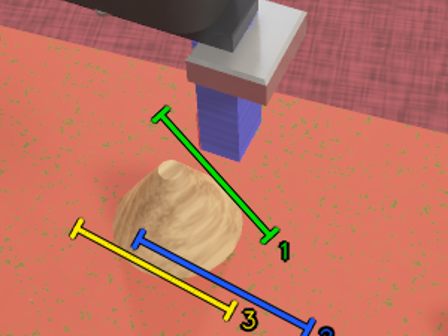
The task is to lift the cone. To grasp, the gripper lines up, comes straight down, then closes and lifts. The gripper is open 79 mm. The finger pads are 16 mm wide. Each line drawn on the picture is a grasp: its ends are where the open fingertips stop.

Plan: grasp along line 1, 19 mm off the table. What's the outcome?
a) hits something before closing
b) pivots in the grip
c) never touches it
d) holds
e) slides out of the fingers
e
